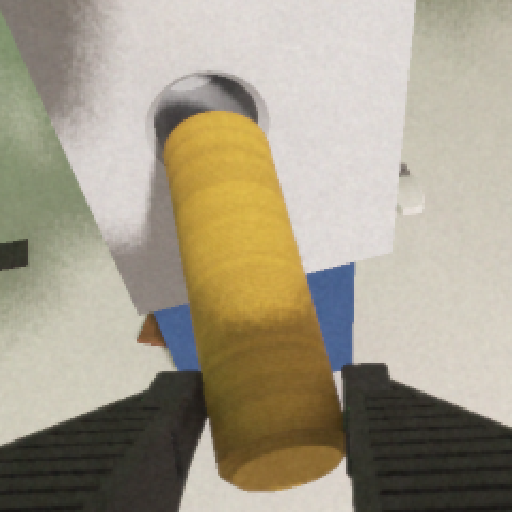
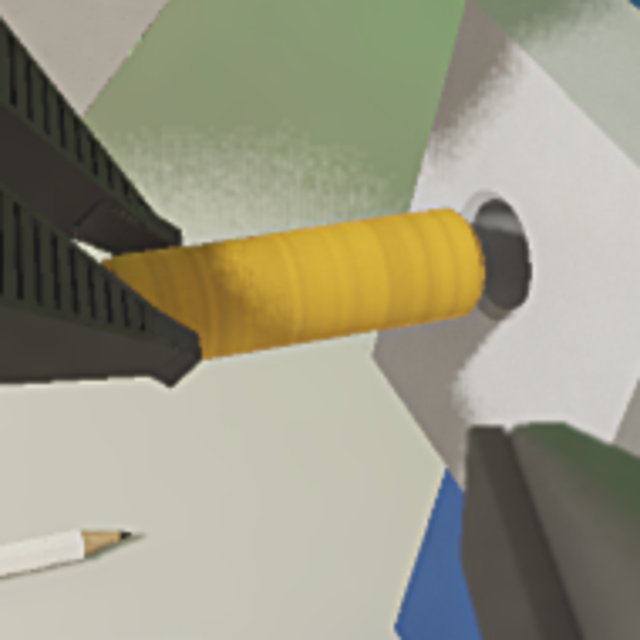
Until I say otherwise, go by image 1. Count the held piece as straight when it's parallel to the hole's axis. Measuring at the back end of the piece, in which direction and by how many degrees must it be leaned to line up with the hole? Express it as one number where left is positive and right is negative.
-4.7°
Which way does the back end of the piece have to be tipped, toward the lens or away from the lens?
Toward the lens
